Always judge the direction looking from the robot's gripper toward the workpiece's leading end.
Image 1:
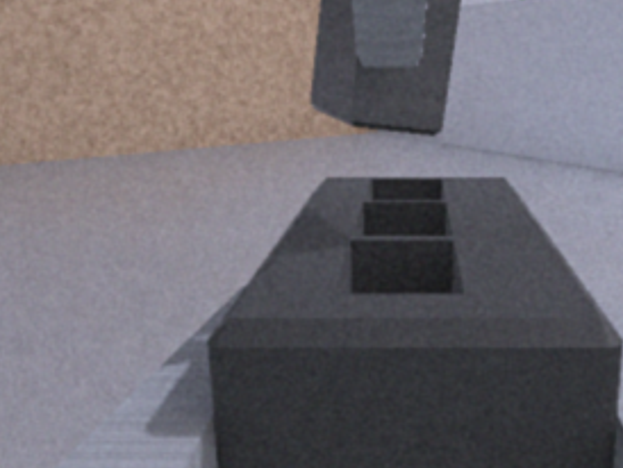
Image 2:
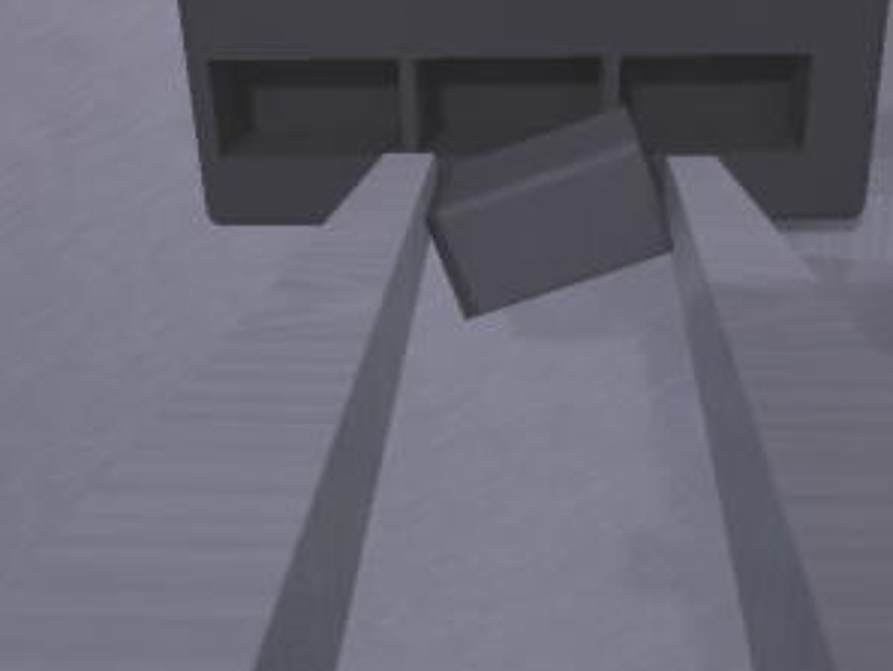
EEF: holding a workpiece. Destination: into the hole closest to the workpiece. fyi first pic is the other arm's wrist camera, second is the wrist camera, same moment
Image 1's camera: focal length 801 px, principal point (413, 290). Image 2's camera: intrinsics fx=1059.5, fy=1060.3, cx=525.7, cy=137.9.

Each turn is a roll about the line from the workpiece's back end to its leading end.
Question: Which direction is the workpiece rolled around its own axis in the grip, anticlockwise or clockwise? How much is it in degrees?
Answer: Anticlockwise, 20 deg

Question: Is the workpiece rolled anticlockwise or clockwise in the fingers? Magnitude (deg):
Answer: Anticlockwise, 20 deg
